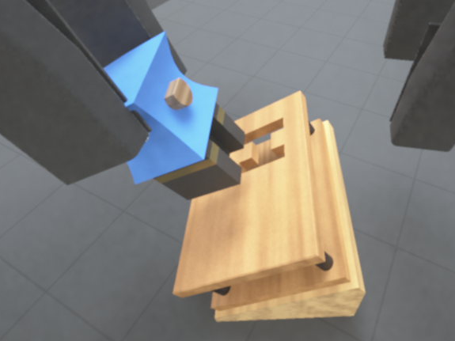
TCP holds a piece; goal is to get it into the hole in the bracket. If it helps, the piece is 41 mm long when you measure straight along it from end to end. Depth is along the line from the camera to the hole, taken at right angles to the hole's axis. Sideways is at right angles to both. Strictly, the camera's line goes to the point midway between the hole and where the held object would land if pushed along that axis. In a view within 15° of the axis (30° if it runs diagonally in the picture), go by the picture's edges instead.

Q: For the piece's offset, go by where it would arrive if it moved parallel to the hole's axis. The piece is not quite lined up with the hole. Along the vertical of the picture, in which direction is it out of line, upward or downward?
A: Downward

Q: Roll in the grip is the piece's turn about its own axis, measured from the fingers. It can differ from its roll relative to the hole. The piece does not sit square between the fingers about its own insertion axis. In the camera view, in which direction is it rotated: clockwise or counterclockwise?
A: Clockwise

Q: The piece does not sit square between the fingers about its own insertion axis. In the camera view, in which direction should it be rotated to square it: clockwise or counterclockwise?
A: Counterclockwise

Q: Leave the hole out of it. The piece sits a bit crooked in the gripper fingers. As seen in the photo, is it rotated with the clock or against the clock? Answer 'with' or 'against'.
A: with

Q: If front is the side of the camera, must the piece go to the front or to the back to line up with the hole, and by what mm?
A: To the back, 8.6 mm.

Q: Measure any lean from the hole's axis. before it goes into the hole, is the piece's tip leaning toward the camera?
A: no

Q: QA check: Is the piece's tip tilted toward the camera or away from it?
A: The tip is tilted 3° away from the camera.
